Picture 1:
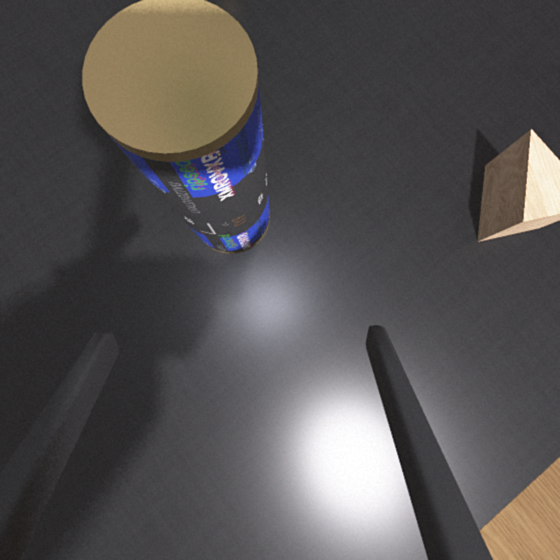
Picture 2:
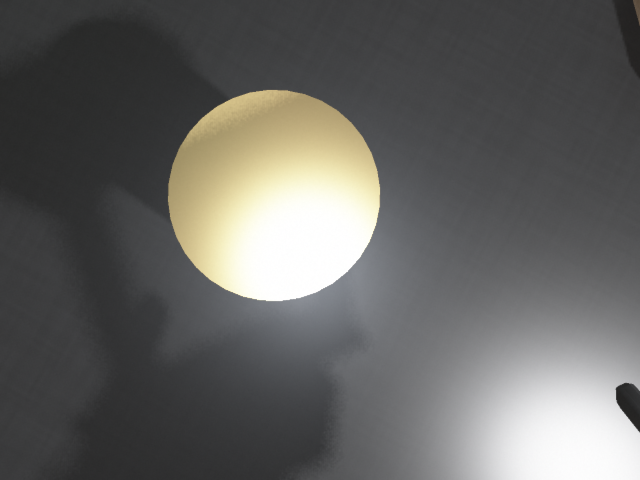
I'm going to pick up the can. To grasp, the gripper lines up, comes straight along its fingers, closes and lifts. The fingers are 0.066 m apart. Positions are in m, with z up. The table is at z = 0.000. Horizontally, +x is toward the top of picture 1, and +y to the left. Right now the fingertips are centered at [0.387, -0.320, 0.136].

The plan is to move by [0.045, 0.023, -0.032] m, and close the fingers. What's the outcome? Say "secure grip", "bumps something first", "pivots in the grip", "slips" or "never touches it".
never touches it

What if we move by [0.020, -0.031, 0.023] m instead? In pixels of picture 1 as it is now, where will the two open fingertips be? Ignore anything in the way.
[222, 244] and [544, 238]

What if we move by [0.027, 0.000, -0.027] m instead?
[158, 259] and [344, 255]

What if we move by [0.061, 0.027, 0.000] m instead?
[35, 126] and [264, 122]

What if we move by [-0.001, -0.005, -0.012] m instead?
[150, 342] and [373, 337]

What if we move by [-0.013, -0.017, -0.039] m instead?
[210, 373] and [387, 369]
